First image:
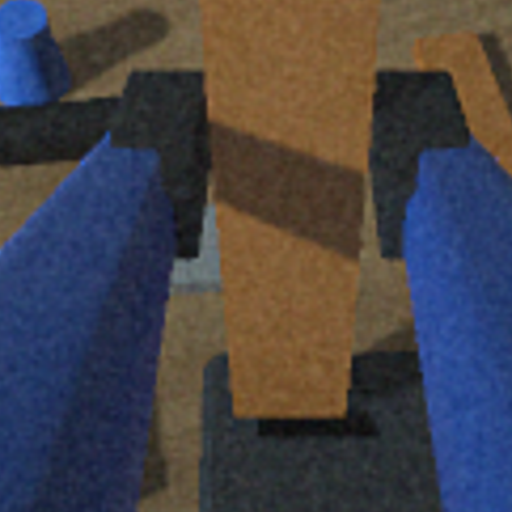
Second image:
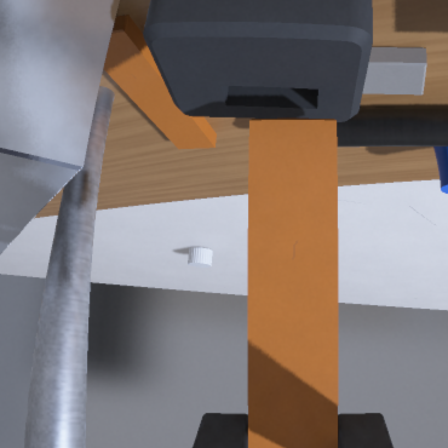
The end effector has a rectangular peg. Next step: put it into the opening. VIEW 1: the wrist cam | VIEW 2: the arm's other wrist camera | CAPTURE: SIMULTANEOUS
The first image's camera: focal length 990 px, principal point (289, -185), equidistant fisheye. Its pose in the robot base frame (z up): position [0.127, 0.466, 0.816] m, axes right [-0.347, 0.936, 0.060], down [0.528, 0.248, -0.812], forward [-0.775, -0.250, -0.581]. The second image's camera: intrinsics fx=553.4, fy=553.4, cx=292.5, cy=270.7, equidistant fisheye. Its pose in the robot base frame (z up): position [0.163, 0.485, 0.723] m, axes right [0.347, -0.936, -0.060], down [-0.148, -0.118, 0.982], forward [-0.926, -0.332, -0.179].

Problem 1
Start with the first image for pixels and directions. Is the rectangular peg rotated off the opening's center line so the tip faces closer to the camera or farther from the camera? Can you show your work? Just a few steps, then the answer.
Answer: If it were straight, the rectangular peg would be seen about 21° from end-on
It's seen about 28° from end-on
Its tail end leans 28 - 21 = 7° farther from the camera, so its tip points closer to the camera
Final answer: closer
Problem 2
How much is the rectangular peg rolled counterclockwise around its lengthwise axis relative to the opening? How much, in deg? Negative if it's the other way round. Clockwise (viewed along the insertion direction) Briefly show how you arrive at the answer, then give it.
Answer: Across its tip, its midline runs from (238, 400) to (341, 400)
Matched to the opening, that would run from (238, 401) to (341, 399)
So it's rolled about 1° clockwise
Final answer: -1
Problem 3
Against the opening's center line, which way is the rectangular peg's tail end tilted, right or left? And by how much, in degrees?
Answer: 5° left
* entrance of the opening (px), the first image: (318, 413)
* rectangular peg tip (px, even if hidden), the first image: (289, 400)
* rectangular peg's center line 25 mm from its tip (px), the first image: (289, 308)
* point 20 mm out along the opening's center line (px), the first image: (331, 363)
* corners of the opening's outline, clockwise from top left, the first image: (257, 389), (377, 388), (380, 436), (257, 437)
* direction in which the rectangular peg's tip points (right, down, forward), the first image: [0.00, 0.88, 0.48]
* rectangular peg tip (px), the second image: (293, 122)
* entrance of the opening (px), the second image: (270, 97)
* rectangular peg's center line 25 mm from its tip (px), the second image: (293, 259)
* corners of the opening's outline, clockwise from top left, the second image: (220, 85), (318, 89), (317, 109), (226, 105)
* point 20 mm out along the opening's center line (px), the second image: (261, 199)
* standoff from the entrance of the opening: 4.9 mm
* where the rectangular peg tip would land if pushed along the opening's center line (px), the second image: (294, 99)
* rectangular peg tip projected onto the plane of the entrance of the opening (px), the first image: (287, 412)
